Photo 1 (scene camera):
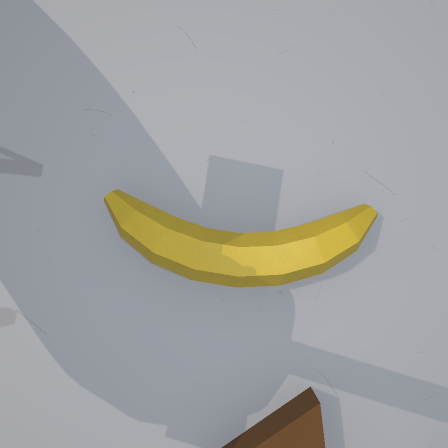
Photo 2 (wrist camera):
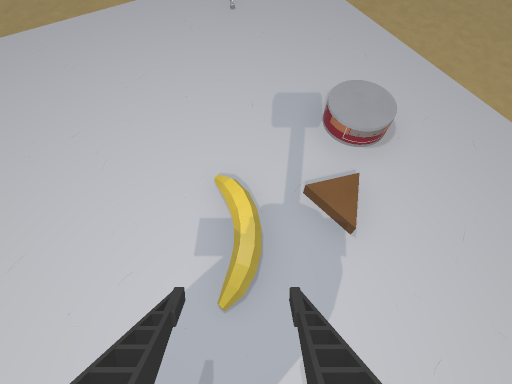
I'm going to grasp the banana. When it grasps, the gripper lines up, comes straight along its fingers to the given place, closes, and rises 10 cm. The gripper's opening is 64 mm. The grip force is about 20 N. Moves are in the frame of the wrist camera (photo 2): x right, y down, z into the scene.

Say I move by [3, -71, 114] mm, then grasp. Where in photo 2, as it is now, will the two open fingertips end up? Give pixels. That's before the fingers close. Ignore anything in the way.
[215, 183] and [278, 183]

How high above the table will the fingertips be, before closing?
41 mm

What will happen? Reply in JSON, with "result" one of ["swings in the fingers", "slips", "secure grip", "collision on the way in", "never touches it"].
{"result": "never touches it"}
